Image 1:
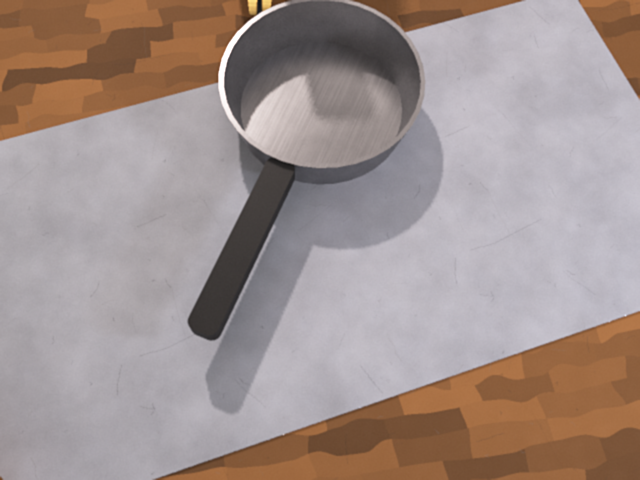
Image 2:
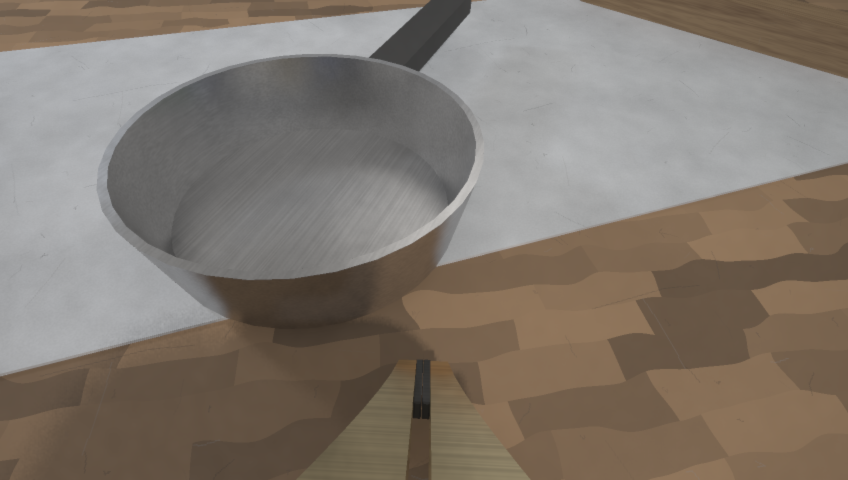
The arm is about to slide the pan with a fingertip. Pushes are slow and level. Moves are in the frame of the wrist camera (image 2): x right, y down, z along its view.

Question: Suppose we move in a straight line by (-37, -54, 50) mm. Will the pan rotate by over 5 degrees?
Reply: No
